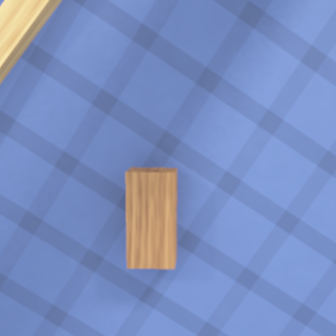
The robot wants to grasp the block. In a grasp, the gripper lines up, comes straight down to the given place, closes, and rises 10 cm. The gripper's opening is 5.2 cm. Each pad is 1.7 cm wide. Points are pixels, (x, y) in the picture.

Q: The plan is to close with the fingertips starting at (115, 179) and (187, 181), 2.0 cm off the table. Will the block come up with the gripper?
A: Yes.
